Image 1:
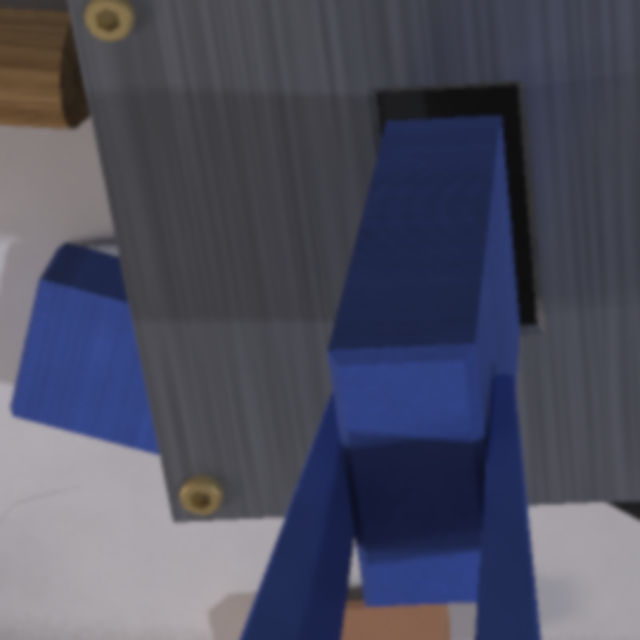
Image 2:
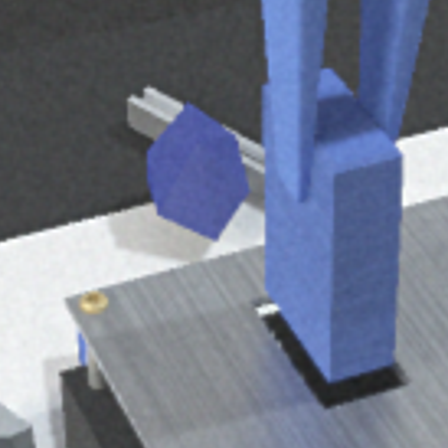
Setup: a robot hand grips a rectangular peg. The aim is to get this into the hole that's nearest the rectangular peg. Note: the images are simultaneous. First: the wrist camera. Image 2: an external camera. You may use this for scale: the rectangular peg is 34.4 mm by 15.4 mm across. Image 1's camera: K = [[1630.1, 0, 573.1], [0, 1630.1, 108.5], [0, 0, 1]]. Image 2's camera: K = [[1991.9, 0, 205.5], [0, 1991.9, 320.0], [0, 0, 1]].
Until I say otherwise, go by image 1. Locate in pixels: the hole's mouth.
[459, 215]
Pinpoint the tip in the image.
[455, 226]
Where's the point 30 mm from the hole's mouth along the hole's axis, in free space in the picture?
[443, 330]
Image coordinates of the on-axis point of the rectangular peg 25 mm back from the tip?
[441, 324]
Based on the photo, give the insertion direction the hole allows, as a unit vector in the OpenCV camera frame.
[0.00, -0.42, 0.91]
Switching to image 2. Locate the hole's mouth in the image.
[328, 341]
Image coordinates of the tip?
[327, 329]
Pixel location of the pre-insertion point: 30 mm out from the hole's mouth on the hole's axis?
[331, 233]
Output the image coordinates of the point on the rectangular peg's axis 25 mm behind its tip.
[329, 240]
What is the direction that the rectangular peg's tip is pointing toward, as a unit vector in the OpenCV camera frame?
[0.02, 0.76, 0.65]
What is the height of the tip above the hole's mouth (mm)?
3.4
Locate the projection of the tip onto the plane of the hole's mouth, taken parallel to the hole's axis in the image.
[327, 341]
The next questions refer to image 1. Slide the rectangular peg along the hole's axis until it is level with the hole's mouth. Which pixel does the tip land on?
[457, 214]
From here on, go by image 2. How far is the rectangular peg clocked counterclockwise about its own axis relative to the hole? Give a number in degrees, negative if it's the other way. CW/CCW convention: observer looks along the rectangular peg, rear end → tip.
0
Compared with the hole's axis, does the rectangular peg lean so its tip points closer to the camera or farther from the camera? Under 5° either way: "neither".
neither
